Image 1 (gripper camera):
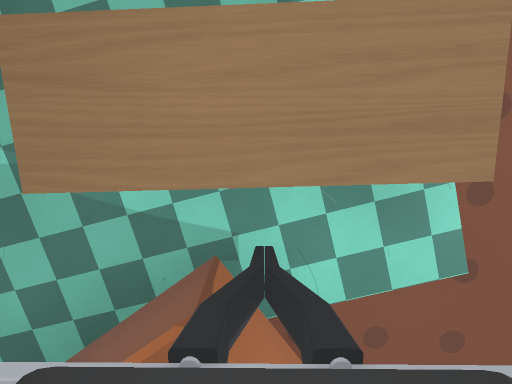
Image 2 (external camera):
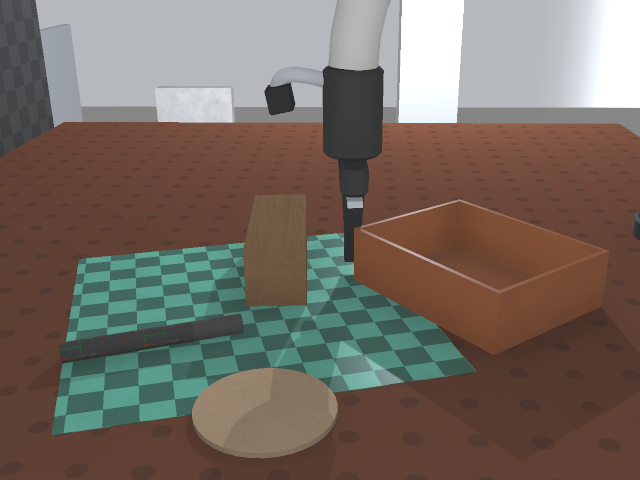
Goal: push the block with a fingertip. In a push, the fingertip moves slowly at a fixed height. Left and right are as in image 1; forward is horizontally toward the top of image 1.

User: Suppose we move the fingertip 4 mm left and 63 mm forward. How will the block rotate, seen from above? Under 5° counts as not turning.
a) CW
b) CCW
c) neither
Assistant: c

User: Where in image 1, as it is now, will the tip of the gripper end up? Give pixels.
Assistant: (255, 126)

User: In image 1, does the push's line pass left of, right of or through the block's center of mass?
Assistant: Through it
